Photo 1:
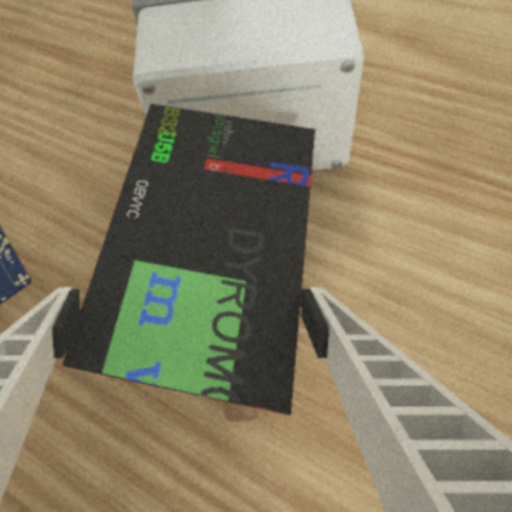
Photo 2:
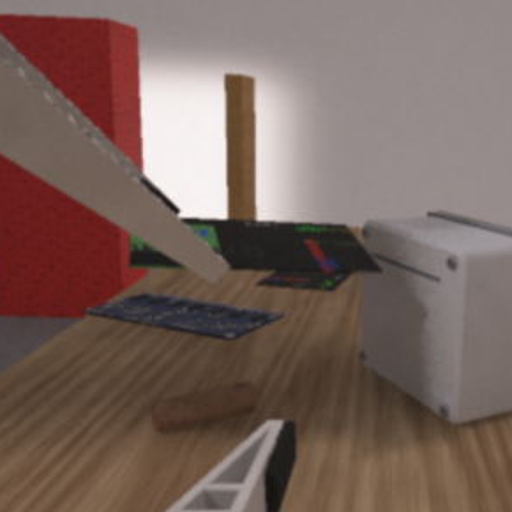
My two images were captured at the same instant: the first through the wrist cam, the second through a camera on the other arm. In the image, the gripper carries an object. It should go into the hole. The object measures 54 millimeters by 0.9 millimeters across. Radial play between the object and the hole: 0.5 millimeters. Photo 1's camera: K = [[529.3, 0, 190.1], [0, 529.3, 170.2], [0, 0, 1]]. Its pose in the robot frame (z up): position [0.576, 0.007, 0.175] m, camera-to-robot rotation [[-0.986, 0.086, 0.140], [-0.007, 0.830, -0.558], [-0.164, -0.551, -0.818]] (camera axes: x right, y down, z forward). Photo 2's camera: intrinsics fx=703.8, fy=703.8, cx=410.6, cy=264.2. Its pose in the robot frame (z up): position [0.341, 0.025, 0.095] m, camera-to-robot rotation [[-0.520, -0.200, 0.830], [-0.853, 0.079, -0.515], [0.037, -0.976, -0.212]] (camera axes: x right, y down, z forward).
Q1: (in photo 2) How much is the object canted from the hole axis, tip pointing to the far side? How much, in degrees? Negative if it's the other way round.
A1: -10
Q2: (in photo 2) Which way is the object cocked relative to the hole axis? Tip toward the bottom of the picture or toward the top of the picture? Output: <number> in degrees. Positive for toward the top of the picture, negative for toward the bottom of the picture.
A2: -6
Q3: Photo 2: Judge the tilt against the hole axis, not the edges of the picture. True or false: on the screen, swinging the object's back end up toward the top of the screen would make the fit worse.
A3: True
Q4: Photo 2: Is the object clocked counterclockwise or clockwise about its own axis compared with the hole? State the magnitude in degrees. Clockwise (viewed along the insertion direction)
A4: Clockwise, 9°
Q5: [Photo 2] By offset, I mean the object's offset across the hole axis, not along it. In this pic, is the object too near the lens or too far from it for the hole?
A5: Too far
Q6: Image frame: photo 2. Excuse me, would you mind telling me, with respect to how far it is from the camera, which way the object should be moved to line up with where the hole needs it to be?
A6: Nearer the camera
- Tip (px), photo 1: (231, 116)
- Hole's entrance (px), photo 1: (242, 94)
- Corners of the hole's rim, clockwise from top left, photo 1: (166, 100), (320, 84), (320, 88), (167, 104)
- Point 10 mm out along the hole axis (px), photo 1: (243, 116)
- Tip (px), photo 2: (363, 246)
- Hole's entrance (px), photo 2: (402, 266)
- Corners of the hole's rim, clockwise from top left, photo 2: (371, 251), (439, 278), (439, 283), (371, 256)
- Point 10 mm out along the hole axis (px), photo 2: (381, 268)
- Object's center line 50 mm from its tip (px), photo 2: (234, 242)
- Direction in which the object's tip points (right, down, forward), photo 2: [0.93, 0.02, 0.37]
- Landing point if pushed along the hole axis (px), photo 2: (399, 244)
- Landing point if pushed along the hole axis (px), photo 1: (229, 78)
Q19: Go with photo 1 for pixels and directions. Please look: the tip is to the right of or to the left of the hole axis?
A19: Left
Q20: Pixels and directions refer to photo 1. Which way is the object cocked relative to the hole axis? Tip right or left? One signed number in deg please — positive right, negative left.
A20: +11
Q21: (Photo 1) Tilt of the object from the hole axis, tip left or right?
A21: Right
